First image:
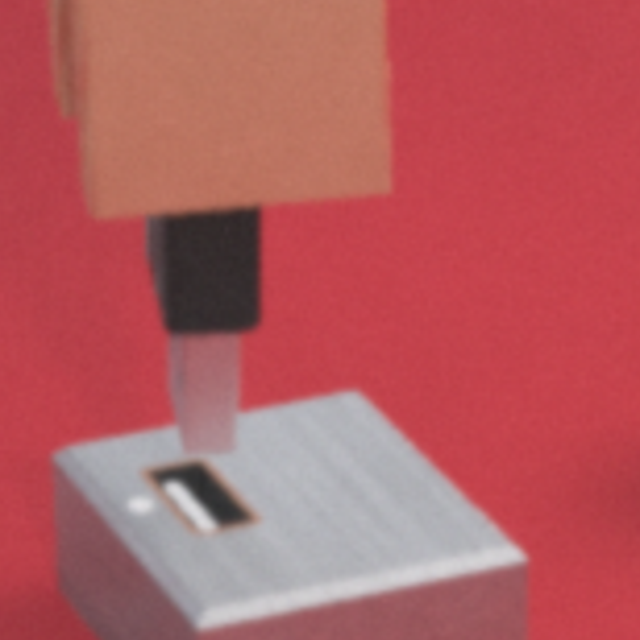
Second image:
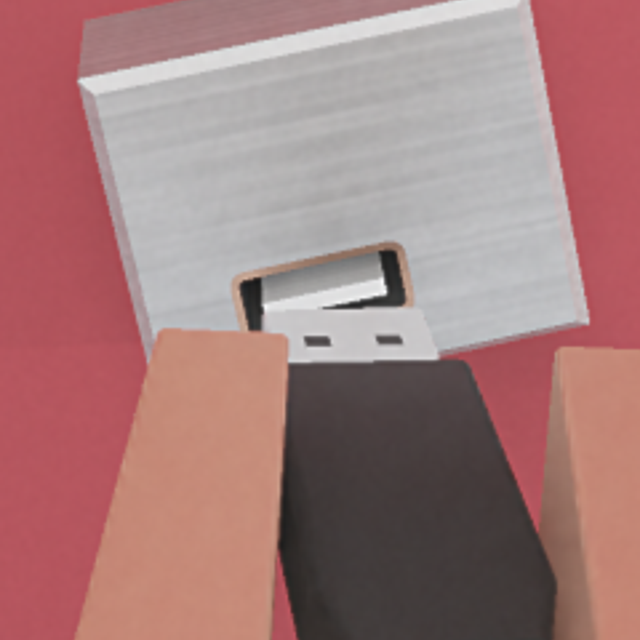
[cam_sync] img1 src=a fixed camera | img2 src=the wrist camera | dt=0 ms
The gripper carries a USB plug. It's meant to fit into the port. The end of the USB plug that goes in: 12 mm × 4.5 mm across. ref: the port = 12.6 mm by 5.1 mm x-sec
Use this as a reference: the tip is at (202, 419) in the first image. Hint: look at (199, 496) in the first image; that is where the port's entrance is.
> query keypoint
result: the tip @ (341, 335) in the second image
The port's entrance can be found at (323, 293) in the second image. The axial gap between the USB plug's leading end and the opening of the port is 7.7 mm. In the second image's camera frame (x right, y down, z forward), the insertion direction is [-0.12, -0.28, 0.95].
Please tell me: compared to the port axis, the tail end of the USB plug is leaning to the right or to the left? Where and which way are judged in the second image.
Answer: right

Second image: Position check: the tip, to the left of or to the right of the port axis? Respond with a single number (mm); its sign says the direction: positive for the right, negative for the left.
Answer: 1.0

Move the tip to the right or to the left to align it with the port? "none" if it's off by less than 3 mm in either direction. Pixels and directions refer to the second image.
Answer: none

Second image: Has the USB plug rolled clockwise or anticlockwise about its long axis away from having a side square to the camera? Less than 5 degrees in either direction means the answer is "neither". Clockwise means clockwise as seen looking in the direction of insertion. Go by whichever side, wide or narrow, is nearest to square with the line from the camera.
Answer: clockwise

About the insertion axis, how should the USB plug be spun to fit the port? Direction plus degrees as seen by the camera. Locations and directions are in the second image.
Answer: CCW 14.6°
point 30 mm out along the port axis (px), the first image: (189, 171)
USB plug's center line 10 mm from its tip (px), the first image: (202, 315)
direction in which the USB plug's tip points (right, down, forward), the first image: [0.00, 0.88, 0.48]
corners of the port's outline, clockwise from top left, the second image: (237, 281), (395, 247), (408, 305), (250, 339)
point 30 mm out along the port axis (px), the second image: (344, 490)
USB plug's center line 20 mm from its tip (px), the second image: (380, 463)
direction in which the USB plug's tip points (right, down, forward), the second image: [-0.19, -0.27, 0.94]
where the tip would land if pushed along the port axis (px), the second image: (335, 290)
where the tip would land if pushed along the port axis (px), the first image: (204, 501)

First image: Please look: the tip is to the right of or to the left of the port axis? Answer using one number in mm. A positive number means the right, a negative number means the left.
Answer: 0.4

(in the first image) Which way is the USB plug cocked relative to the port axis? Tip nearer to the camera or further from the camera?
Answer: further

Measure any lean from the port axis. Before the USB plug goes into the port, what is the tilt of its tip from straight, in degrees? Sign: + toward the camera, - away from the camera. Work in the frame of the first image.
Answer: -4.3°

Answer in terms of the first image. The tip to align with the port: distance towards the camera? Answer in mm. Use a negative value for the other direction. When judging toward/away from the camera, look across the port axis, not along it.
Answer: -0.9

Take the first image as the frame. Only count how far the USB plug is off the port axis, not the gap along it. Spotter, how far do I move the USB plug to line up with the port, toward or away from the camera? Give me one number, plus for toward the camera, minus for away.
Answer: -0.9 mm
